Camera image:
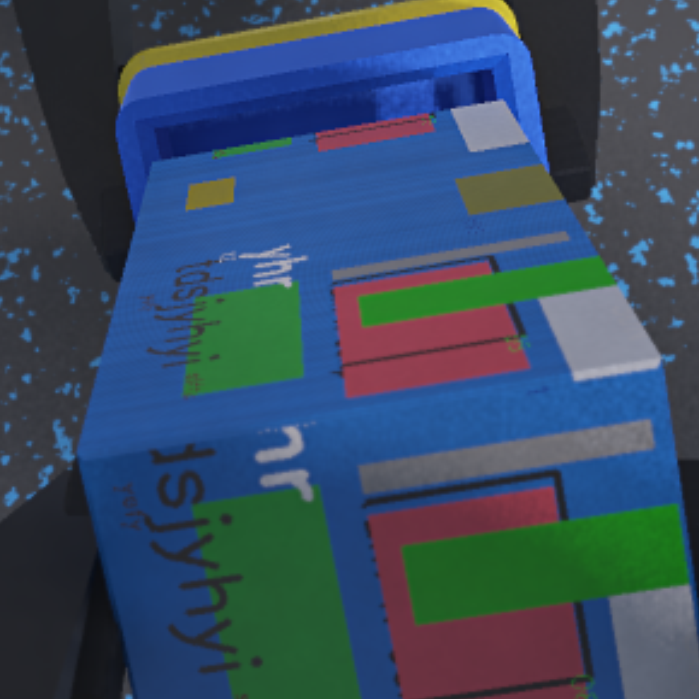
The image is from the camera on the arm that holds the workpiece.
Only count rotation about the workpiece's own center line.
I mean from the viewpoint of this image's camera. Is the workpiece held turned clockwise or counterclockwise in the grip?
Counterclockwise
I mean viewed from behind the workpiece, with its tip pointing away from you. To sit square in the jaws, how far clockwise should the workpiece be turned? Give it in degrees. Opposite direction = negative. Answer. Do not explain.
10.7
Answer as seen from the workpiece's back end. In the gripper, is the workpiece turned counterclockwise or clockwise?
Counterclockwise
